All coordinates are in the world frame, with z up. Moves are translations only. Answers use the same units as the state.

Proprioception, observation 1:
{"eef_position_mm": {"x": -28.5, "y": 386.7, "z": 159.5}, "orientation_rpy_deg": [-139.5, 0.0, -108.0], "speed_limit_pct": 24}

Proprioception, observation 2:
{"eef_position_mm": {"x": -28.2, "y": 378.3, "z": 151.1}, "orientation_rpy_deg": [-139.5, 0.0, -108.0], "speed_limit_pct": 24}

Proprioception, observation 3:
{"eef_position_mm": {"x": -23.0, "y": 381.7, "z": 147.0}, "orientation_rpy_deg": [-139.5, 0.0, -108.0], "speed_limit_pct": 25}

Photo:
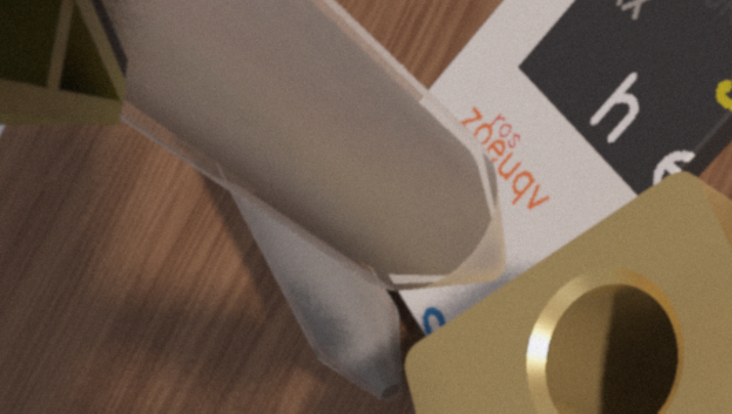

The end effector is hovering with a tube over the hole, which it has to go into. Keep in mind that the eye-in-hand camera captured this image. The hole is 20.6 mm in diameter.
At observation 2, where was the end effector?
{"x": -28.2, "y": 378.3, "z": 151.1}
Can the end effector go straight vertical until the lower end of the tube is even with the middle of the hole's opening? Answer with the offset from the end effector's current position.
{"x": 0.0, "y": 0.0, "z": -22.0}
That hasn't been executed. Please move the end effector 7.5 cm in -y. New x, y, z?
{"x": -23.0, "y": 306.7, "z": 147.0}
